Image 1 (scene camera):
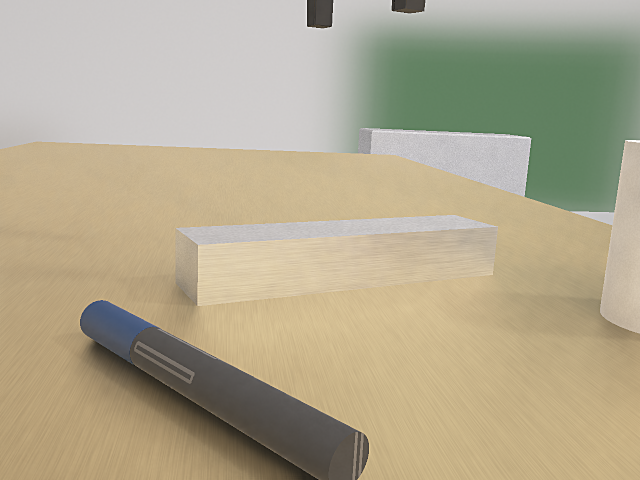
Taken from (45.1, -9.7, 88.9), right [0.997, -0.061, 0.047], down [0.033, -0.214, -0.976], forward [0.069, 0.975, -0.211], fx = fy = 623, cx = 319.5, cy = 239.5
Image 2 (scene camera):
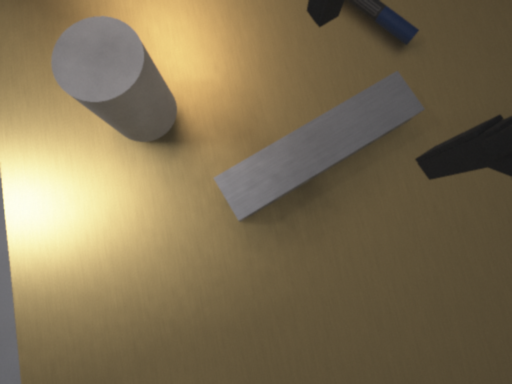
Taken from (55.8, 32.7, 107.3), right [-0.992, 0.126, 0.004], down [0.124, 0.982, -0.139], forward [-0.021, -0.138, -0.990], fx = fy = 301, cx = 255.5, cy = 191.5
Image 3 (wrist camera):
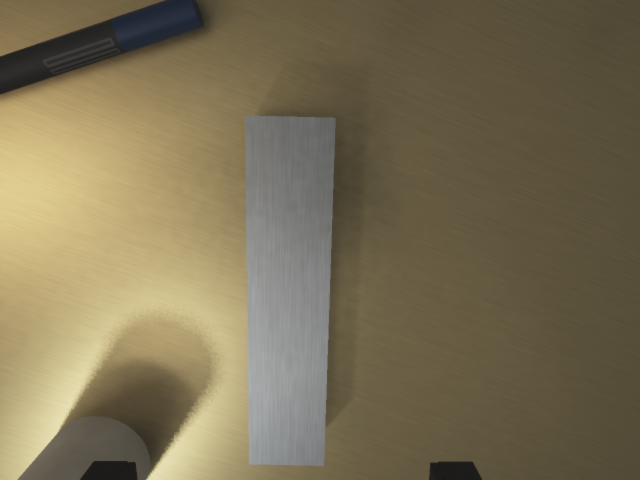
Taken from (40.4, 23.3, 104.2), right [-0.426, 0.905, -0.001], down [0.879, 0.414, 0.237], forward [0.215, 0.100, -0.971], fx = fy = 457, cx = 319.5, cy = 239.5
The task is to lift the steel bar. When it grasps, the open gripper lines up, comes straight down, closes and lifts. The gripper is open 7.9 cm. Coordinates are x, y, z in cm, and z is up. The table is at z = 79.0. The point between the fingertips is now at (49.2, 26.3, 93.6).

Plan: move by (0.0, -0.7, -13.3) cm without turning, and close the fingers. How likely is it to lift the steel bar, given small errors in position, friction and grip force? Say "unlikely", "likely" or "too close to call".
too close to call

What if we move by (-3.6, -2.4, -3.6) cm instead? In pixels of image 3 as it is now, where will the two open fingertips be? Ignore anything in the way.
(148, 284) and (390, 285)

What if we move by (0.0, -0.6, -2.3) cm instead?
(147, 416) and (394, 417)

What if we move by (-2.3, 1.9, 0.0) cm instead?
(235, 439) and (533, 439)

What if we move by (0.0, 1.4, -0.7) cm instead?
(192, 478) and (464, 478)

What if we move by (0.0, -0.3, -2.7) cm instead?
(160, 414) and (400, 414)
